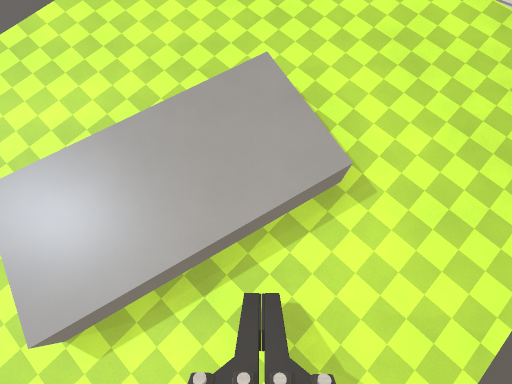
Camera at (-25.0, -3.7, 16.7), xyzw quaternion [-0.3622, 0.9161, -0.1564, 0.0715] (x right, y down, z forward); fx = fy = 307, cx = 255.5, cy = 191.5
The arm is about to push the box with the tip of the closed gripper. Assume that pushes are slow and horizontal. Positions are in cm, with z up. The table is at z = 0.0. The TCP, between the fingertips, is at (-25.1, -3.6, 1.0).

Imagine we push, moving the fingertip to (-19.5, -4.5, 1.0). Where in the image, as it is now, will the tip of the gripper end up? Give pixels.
(196, 215)

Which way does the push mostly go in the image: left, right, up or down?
up

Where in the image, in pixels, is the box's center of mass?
(174, 184)

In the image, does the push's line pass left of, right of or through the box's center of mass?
Through it

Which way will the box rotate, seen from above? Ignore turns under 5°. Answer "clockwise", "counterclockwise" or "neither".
neither
